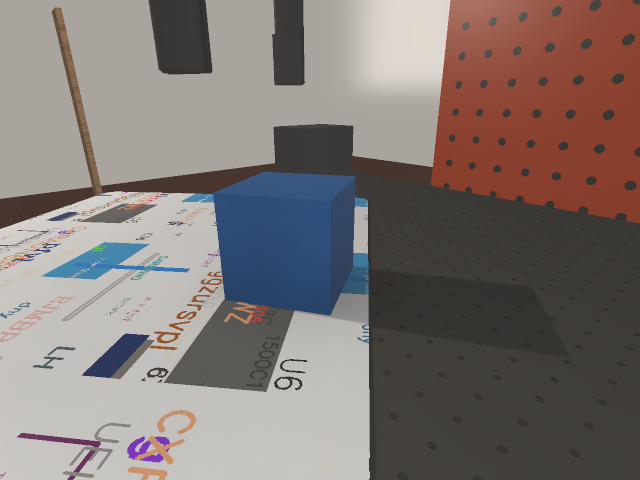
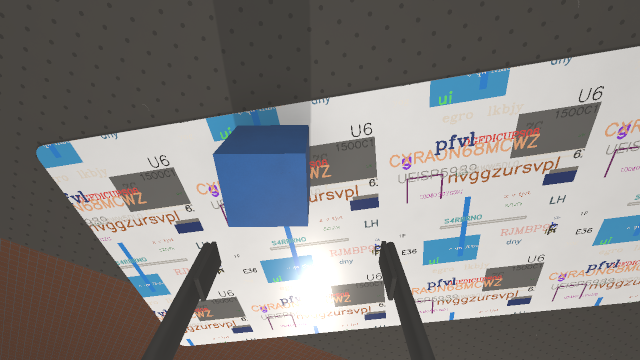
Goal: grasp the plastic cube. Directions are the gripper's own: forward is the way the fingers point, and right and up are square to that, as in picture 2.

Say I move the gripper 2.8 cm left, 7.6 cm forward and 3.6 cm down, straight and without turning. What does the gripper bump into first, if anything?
Nothing

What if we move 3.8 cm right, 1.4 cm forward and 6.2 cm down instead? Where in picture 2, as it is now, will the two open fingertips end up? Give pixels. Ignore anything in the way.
(302, 304) and (422, 304)

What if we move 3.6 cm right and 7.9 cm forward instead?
(301, 176) and (406, 176)

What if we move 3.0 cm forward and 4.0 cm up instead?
(223, 153) and (376, 153)

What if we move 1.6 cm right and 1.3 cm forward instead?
(257, 234) and (405, 234)
